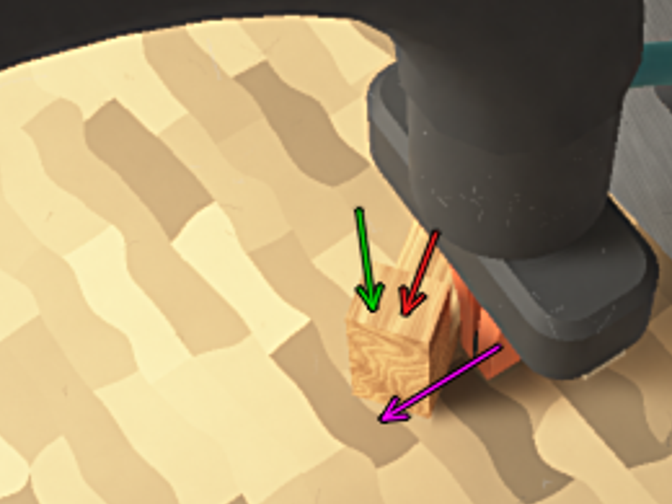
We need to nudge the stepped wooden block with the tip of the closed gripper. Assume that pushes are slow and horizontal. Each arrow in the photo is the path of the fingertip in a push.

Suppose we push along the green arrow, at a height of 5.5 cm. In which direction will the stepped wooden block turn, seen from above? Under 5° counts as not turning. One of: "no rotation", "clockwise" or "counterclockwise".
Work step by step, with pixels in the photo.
The push goes from [358, 210] to [373, 308].
In the photo, it goes mostly down.
The center of mass is at [413, 318]. Projected to the push's height, it's at [412, 283].
The push's line passes left of the center of mass.
Pushing down, left of the center of mass, turns it counterclockwise.
Answer: counterclockwise
